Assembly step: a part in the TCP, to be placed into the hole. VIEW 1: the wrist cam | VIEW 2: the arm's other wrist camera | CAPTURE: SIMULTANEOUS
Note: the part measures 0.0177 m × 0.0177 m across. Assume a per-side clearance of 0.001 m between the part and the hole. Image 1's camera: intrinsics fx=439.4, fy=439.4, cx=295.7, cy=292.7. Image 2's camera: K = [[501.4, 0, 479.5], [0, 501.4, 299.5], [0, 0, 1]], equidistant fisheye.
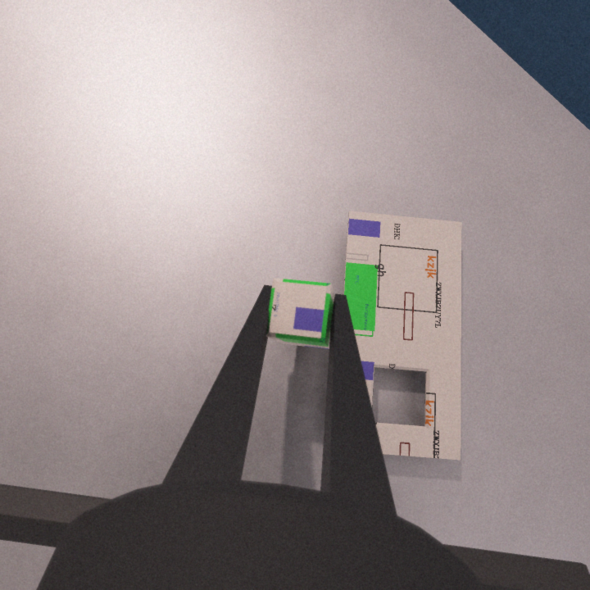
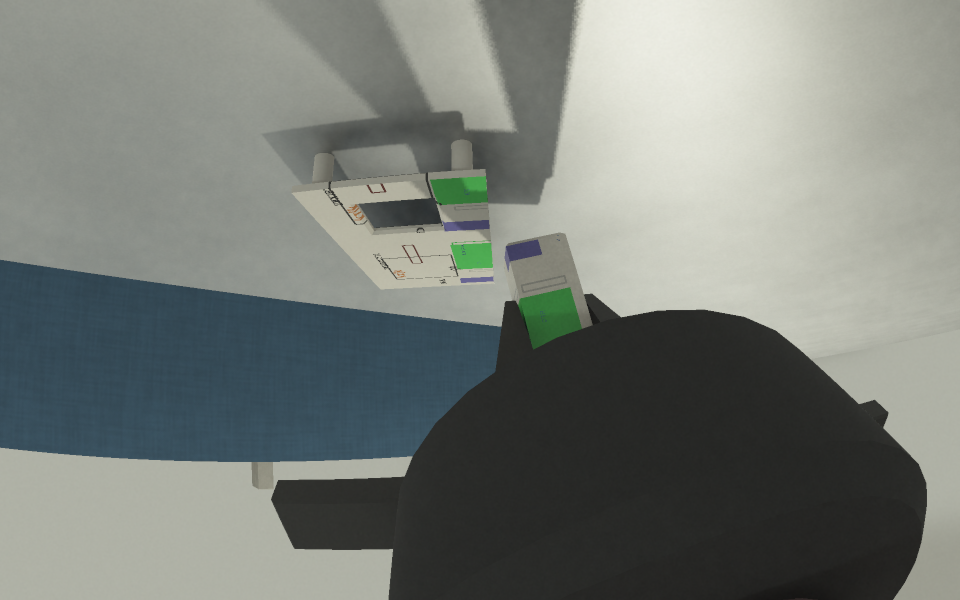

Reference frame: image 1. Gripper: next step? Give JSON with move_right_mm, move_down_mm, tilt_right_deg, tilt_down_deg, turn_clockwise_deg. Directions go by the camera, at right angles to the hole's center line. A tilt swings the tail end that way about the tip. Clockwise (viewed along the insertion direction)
{"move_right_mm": 33.0, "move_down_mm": 26.6, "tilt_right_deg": 11, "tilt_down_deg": -1, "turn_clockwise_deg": -3}
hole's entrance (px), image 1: [400, 396]
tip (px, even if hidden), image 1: [310, 322]
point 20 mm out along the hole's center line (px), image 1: [418, 398]
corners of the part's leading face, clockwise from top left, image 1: [292, 300], [333, 304], [328, 346], [287, 341]
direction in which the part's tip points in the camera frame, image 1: [0.13, 0.18, 0.97]
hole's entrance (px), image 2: [401, 217]
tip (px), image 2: [532, 247]
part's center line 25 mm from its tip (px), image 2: [554, 326]
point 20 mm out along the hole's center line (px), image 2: [400, 292]
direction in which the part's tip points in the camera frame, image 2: [-0.23, -0.94, 0.27]
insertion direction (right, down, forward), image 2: [-0.04, -0.97, 0.23]
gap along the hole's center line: 1.9 mm
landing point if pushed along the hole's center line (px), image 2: [531, 241]
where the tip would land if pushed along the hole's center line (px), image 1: [309, 323]

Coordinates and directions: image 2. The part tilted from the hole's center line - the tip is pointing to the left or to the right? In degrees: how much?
left, 11°

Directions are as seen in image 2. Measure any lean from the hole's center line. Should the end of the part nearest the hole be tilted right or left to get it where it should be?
right
